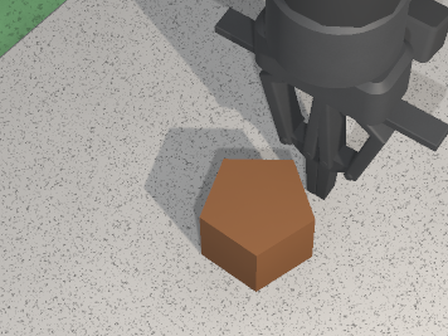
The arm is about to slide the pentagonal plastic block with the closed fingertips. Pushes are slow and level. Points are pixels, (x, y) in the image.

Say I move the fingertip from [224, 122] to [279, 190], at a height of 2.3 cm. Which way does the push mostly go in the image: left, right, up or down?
down

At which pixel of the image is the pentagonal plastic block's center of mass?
[257, 221]

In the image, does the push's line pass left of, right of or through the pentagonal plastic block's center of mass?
Right of it

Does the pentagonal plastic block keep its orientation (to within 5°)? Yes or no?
No
